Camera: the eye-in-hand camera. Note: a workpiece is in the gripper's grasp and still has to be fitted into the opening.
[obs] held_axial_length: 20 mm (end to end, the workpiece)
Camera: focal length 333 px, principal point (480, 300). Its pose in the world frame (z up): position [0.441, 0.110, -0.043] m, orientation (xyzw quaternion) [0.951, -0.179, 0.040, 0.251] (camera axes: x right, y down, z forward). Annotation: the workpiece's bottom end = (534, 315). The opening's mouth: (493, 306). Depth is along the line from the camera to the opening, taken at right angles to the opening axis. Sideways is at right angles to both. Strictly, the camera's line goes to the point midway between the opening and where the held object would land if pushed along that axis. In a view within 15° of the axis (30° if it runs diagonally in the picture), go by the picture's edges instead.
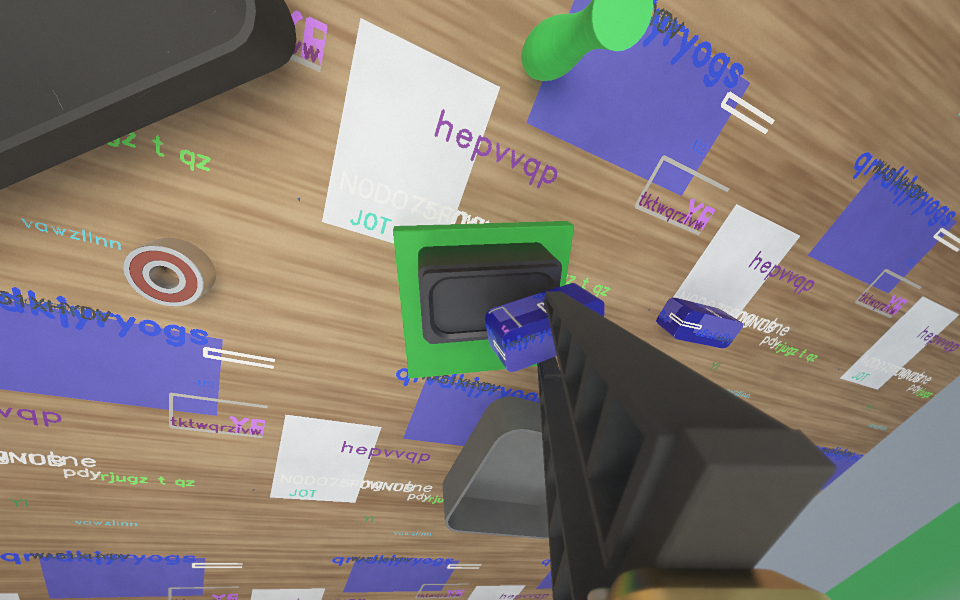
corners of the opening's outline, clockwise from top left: (431, 281), (553, 274), (546, 328), (435, 337)
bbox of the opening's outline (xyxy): [431, 274, 553, 337]
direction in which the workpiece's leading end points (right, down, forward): [-0.35, -0.42, 0.84]
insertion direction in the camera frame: [-0.17, -0.46, 0.87]
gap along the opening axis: 6.1 mm
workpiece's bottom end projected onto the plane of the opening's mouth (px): (530, 309)

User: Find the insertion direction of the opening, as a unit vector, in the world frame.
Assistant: [0.00, 0.00, -1.00]

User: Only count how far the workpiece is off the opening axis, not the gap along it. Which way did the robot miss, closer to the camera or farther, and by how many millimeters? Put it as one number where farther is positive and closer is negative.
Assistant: +11.7 mm

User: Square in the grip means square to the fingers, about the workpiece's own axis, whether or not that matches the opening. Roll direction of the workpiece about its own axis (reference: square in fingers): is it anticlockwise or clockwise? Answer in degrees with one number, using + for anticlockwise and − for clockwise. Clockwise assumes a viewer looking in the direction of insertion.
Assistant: 9

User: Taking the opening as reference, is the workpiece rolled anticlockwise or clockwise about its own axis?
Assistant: anticlockwise

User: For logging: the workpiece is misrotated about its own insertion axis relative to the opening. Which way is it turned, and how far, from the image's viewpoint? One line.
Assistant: counterclockwise 9 degrees

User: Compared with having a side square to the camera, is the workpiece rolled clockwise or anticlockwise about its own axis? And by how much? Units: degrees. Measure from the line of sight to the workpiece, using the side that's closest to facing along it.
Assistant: 34° clockwise

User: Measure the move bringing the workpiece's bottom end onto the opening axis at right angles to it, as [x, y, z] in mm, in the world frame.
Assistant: [-17.4, 9.6, 0.0]

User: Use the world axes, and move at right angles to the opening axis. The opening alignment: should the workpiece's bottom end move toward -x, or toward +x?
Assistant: -x
